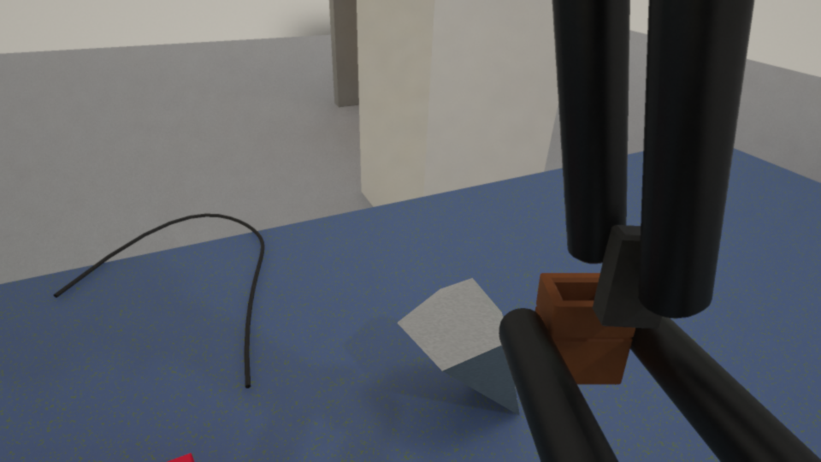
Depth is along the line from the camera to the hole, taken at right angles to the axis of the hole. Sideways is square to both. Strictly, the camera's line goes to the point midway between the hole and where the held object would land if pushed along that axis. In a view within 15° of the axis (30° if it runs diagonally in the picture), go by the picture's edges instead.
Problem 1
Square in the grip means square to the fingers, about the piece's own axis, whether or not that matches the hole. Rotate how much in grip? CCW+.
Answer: +24°
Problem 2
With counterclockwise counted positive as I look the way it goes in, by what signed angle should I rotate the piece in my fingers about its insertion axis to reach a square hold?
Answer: 24°
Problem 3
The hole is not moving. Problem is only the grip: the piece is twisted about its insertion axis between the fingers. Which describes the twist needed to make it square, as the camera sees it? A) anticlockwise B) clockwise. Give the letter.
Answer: A
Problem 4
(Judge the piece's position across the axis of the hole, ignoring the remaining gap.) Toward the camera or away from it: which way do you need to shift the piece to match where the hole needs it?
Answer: Away
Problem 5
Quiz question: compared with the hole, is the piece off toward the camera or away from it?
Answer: Toward it
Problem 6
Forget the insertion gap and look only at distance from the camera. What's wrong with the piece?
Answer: Too close to the camera.
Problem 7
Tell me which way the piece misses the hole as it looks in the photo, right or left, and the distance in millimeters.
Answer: Right, 10.7 millimeters
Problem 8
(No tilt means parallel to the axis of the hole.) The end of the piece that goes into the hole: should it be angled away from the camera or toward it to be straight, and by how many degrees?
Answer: Away from the camera, 2°
